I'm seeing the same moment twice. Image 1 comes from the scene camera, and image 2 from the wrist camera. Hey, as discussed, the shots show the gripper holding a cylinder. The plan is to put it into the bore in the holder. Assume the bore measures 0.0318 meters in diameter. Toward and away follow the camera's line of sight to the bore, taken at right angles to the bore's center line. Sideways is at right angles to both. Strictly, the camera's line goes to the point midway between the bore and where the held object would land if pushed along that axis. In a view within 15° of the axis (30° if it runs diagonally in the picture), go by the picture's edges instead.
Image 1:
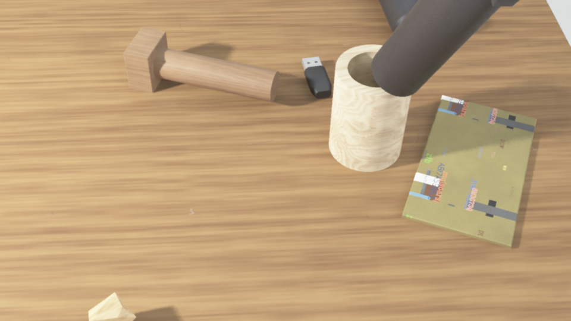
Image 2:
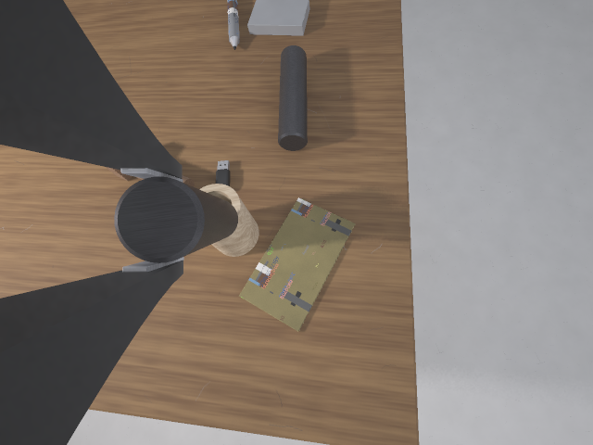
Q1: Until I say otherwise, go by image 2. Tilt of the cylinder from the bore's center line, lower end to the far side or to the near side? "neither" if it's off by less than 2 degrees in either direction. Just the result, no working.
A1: Far side
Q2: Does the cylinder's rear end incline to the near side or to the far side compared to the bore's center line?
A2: Near side
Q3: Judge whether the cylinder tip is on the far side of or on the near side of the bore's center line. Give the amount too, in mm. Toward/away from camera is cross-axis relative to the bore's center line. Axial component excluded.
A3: Near side, 14 mm
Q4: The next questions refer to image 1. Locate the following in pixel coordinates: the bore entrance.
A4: x=375, y=69
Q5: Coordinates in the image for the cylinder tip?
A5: x=395, y=73
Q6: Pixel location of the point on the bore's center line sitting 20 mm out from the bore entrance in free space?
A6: x=379, y=41
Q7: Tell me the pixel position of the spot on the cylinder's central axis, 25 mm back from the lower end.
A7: x=415, y=51
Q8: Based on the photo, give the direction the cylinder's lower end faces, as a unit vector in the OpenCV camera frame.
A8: [-0.29, 0.36, 0.89]
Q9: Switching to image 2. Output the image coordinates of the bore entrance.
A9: x=212, y=208
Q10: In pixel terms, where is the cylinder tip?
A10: x=218, y=219
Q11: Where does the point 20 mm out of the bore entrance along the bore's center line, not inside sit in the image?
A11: x=202, y=197
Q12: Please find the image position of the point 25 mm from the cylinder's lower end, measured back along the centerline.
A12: x=212, y=219
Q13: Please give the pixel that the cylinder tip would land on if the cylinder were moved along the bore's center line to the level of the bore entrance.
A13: x=220, y=222
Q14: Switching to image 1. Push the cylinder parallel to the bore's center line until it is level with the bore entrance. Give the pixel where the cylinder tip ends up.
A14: x=394, y=81
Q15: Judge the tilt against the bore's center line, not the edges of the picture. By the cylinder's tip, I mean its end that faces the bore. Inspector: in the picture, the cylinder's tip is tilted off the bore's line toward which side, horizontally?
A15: Left
